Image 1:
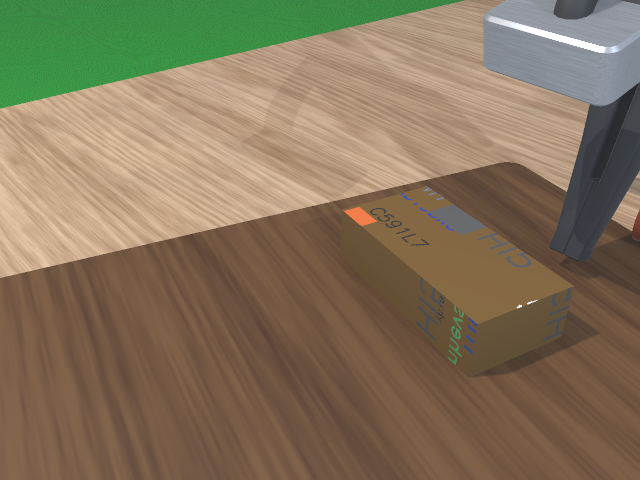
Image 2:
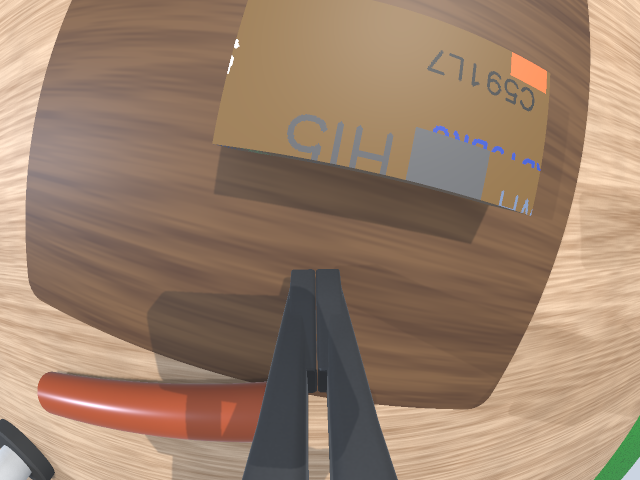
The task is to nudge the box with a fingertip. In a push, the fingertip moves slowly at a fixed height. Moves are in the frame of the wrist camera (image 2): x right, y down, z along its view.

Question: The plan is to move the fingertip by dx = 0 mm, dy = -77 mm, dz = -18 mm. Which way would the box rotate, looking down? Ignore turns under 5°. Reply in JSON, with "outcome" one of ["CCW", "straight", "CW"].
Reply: {"outcome": "CW"}
